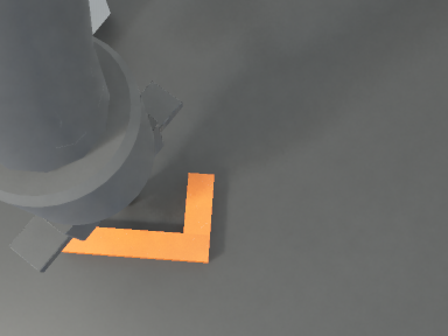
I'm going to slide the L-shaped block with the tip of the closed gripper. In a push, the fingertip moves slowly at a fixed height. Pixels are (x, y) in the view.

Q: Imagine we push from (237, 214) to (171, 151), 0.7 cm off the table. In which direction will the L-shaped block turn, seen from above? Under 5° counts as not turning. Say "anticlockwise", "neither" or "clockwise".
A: anticlockwise
